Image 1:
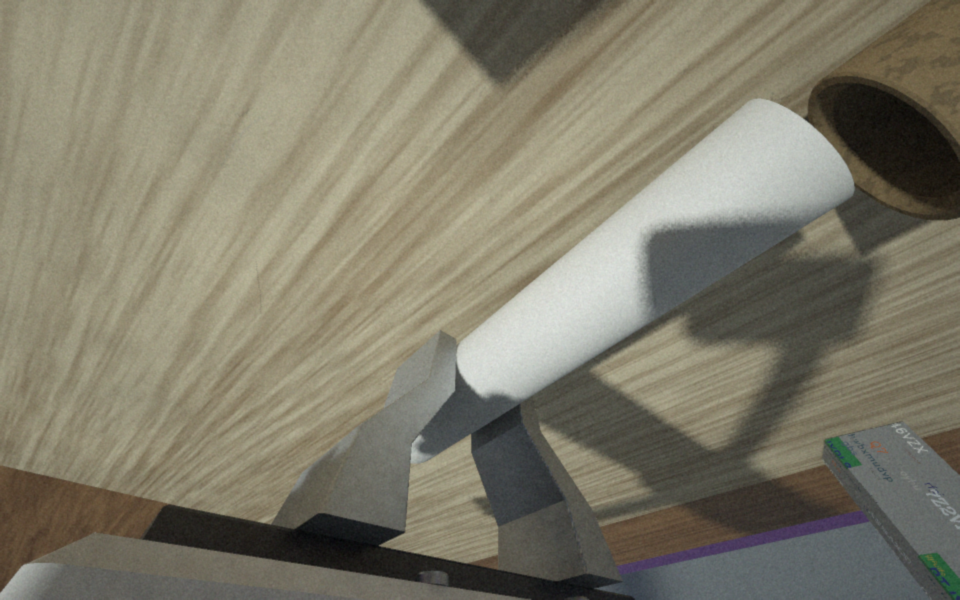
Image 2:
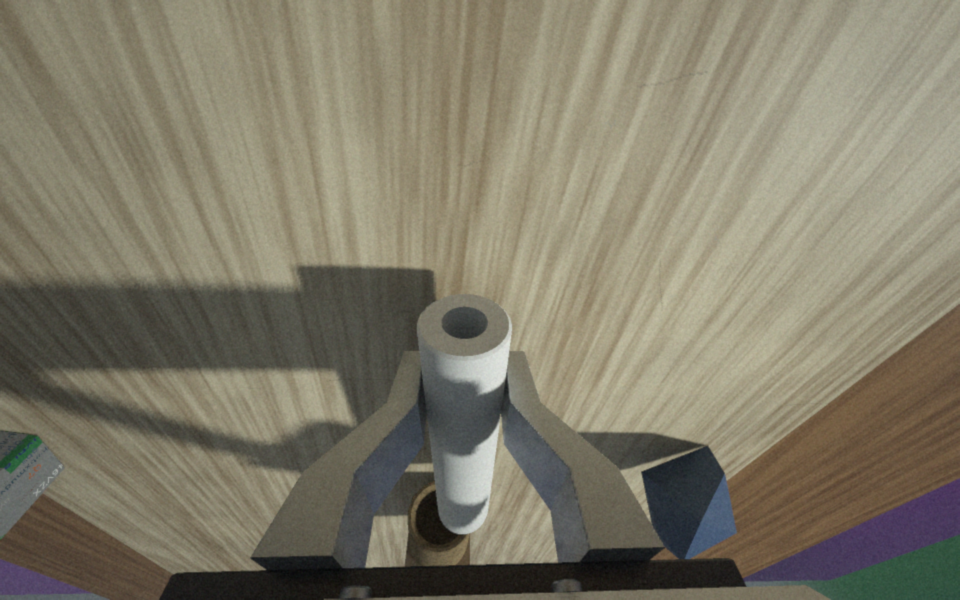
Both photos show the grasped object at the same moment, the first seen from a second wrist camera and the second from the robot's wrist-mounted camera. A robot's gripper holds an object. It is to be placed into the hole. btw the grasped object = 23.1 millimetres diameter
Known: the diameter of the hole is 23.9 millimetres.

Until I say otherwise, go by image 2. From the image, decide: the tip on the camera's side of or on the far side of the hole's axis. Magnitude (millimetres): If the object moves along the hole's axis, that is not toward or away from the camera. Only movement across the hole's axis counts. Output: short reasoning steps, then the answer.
Image 2: tip at (463, 505), hole at (440, 513)
Image 1: tip at (794, 150), hole at (876, 150)
Let g be the gap along the axis, d the offset away from image 2's camera, and s the offset to the right in image 2
s ≈ 10.1 mm
In image 2 it looks 3.7 mm out along the axis: 0.32 g + 0.94 d - 0.08 s = 3.7
In image 1 it looks 6.6 mm out along the axis: 0.92 g + 0.24 d - 0.3 s = 6.6
Solving: g = 10.1 mm, d = 1.4 mm
=> 1.4 mm to the far side
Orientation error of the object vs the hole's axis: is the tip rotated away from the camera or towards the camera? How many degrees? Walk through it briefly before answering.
Tip at (463, 505)
50 mm back along its center line: (463, 453)
If it were straight, that would be at (472, 451)
The difference has a component of 2.5 px towards the camera
At about 2.64 px/mm, that's 2.5 / 2.64 = 0.9 mm
Its tail end leans asin(0.9 / 50) = 1° that way, so its tip points away from the camera
=> 1° away
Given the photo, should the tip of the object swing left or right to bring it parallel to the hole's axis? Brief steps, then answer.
Tip at (463, 505)
50 mm back along its center line: (463, 453)
If it were straight, that would be at (472, 451)
The difference has a component of 8.7 px left
At about 2.71 px/mm, that's 8.7 / 2.71 = 3.2 mm
Its tail end leans asin(3.2 / 50) = 4° that way, so its tip points right
=> left
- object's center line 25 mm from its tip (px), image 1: (662, 245)
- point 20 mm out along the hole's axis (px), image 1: (753, 224)
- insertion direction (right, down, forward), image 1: [0.71, -0.54, -0.45]
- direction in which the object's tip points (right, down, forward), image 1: [0.66, -0.59, -0.47]
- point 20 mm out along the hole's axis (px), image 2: (441, 496)
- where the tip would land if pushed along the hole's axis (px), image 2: (461, 513)
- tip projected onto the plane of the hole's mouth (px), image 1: (865, 103)
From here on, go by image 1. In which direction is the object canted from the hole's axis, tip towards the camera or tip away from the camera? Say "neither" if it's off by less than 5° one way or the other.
neither
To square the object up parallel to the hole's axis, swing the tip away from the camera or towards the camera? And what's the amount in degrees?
2° away
